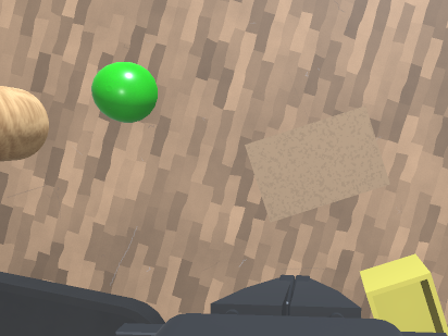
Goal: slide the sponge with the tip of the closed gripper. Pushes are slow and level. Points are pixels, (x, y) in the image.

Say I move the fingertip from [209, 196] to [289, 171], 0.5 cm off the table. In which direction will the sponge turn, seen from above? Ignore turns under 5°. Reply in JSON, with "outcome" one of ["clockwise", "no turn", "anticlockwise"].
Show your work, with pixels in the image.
In the image, it goes mostly right.
The center of mass is at [317, 163].
The push's line passes through the center of mass.
Pushing right, through the center of mass, slides it with almost no turn.
Answer: {"outcome": "no turn"}
